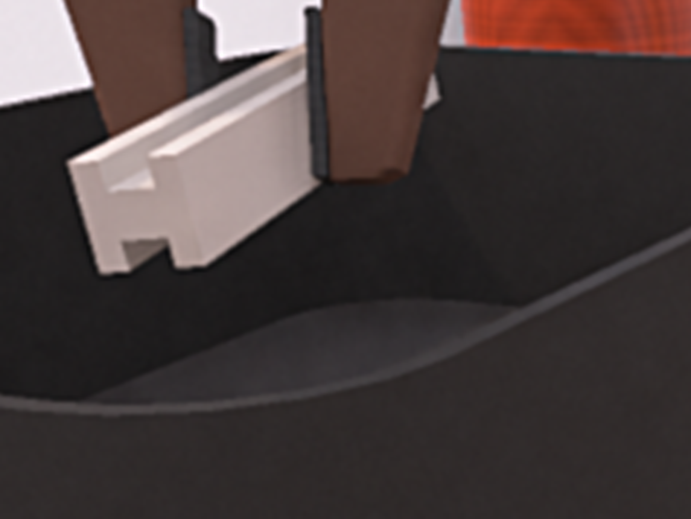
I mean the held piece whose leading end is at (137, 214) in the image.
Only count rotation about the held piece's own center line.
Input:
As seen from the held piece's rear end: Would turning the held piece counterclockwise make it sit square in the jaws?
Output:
yes
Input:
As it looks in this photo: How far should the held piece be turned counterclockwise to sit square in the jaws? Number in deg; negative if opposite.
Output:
-5
